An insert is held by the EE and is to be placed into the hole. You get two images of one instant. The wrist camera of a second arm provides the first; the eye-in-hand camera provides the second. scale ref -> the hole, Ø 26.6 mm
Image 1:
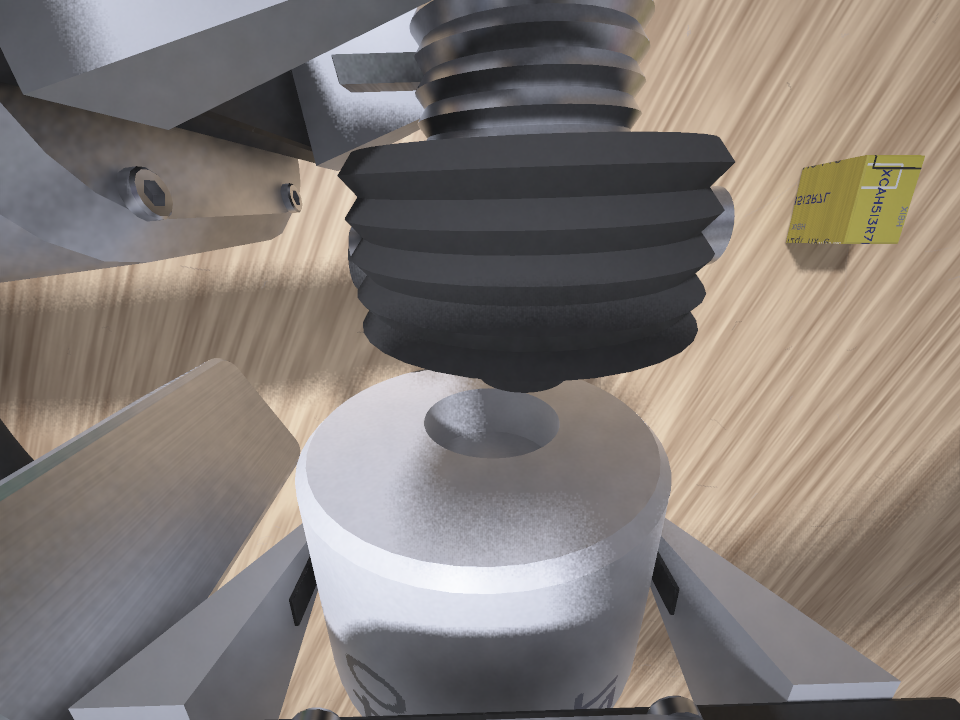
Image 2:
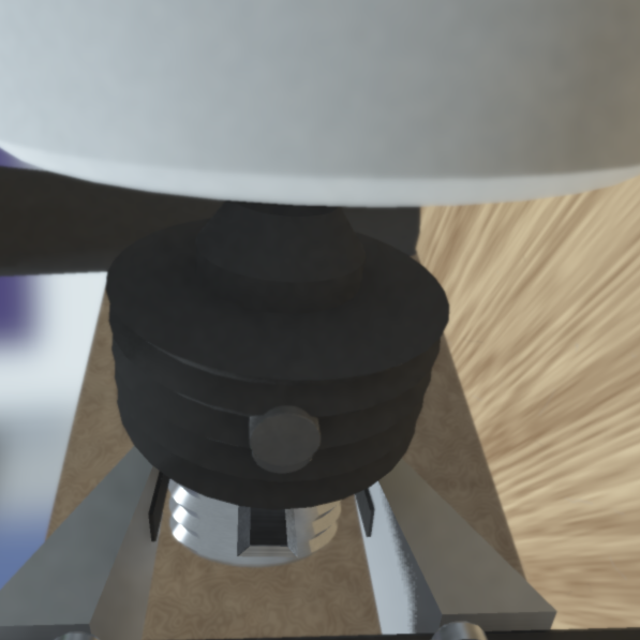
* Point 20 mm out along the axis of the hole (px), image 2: (316, 263)
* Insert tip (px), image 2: (284, 198)

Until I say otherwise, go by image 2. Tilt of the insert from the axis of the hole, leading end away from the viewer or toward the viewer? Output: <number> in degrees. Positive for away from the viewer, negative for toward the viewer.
2
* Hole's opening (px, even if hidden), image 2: (327, 117)
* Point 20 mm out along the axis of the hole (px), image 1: (491, 320)

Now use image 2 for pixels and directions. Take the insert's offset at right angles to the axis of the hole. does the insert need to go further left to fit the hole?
no
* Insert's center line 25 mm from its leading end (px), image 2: (271, 340)
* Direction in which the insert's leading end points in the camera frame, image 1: [0.03, 0.90, 0.43]
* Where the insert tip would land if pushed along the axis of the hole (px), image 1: (519, 429)
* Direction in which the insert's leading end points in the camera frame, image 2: [0.07, -0.90, -0.42]

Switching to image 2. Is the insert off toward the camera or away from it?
away
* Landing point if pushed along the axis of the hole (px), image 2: (288, 111)
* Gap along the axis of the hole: 12.0 mm
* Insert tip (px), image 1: (521, 370)
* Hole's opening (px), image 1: (491, 417)

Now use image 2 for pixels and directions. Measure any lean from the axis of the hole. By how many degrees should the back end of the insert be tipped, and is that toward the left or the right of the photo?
3°, toward the right.

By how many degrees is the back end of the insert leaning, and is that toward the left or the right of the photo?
3°, toward the left.
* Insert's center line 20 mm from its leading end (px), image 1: (523, 255)
